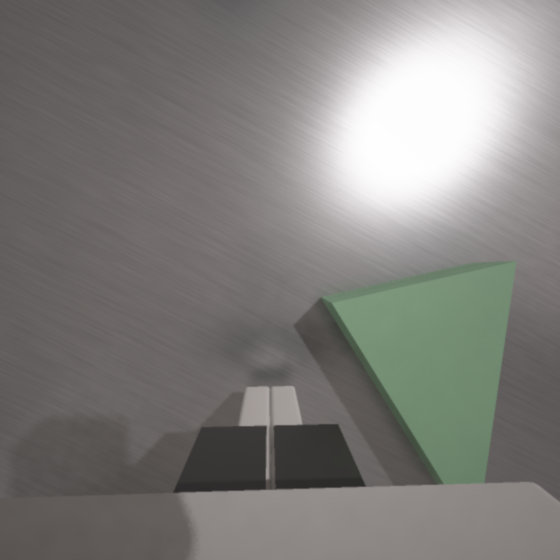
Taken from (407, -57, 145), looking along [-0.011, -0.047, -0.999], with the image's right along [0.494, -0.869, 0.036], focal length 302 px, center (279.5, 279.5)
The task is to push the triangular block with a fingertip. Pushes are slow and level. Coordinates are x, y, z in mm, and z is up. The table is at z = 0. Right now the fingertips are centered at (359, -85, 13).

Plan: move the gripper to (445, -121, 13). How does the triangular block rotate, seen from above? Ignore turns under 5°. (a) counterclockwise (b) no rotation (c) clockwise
c

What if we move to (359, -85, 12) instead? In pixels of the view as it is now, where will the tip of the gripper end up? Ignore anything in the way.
(270, 395)

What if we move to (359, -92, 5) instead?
(283, 396)

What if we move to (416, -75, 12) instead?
(314, 272)
